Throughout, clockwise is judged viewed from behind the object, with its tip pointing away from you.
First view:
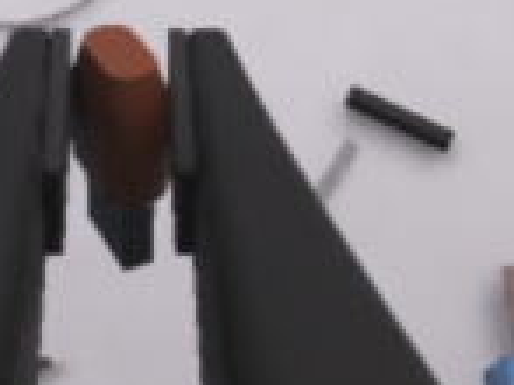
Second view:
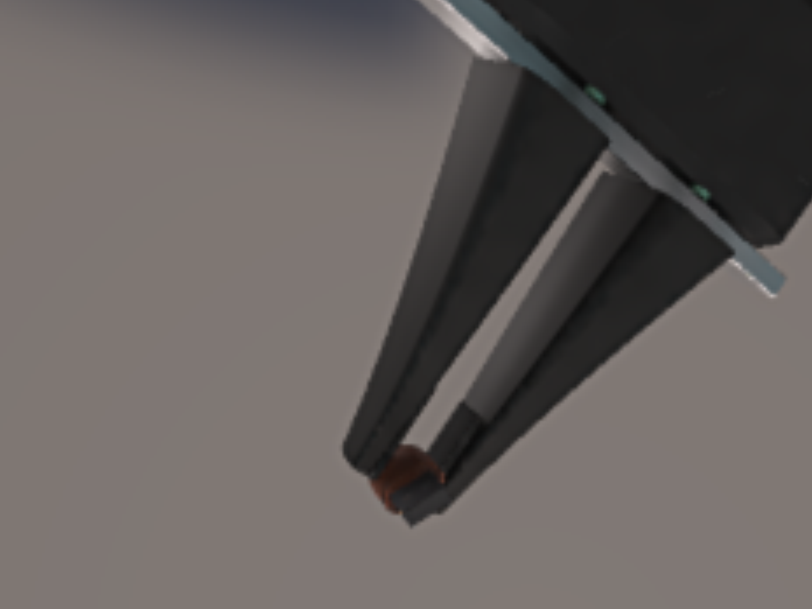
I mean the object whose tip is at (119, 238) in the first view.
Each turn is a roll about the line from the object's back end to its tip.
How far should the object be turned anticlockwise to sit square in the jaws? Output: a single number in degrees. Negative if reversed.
-26
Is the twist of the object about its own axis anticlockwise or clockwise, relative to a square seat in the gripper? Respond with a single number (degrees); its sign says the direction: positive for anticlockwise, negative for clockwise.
26
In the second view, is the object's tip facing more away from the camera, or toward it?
Toward
